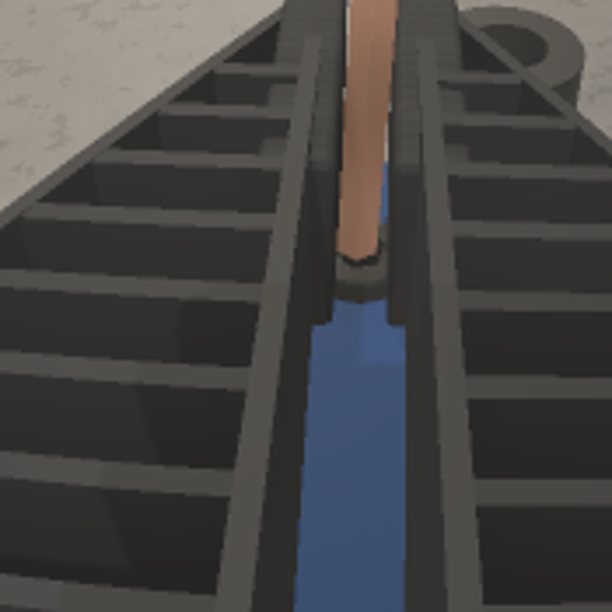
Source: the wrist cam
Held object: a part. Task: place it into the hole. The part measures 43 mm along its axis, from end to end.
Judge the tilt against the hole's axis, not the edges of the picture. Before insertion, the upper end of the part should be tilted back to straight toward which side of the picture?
Left
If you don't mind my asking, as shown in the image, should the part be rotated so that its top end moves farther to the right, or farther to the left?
Its top end should move 1.6° farther to the left.
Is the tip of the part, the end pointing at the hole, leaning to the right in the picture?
No
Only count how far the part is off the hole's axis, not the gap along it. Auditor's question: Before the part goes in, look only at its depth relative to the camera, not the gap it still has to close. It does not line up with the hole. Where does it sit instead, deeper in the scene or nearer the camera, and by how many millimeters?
Nearer the camera, 2 mm
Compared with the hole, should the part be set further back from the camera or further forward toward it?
Further back
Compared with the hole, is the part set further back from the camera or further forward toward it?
Further forward
